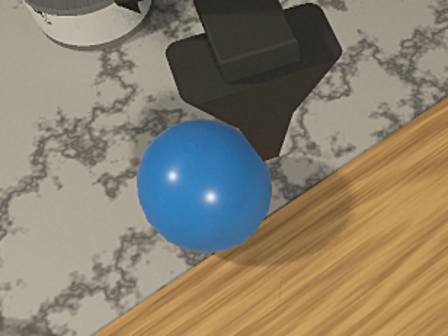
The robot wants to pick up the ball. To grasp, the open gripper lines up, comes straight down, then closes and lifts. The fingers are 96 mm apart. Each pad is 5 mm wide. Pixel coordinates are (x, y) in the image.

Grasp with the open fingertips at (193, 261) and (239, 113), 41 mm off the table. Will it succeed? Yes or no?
Yes
